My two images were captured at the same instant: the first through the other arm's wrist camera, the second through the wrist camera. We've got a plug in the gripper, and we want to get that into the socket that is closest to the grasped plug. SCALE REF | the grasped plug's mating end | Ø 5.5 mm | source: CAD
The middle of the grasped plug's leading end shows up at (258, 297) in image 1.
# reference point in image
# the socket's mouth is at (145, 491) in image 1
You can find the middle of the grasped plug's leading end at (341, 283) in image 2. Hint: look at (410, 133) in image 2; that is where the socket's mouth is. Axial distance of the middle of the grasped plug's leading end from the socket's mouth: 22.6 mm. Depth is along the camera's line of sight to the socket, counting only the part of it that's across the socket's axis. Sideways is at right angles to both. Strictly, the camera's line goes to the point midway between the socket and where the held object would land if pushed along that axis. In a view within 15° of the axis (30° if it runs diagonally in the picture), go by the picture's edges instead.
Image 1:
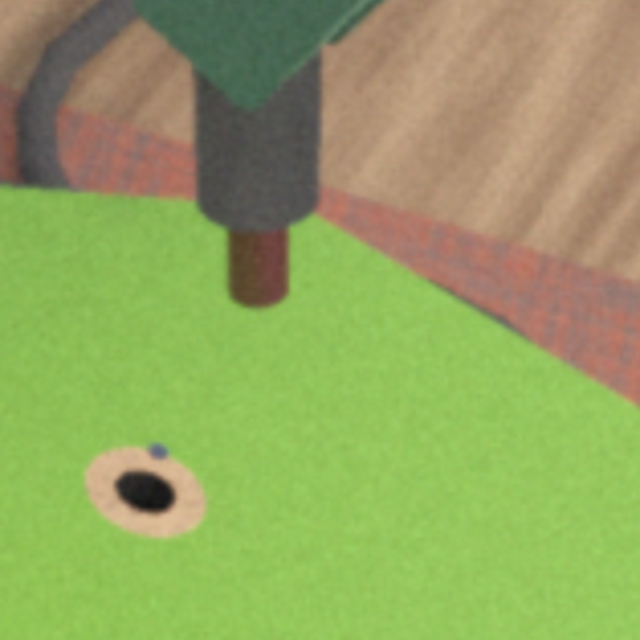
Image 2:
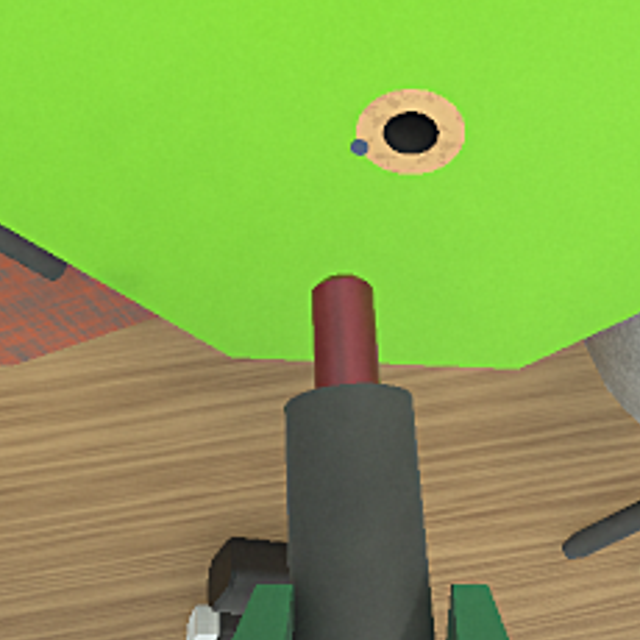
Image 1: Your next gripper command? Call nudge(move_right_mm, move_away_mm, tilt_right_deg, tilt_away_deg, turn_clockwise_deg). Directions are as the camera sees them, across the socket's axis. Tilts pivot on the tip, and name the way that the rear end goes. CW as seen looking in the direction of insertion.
nudge(-3.1, -5.6, 17, 1, 0)
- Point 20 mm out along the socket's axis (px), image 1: (202, 342)
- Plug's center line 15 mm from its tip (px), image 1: (257, 160)
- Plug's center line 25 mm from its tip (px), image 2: (360, 581)
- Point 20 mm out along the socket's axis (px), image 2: (412, 272)
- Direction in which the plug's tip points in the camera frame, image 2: [-0.11, -0.89, 0.44]
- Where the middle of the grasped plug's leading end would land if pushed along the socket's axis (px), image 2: (352, 122)
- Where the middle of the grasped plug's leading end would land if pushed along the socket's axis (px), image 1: (190, 467)
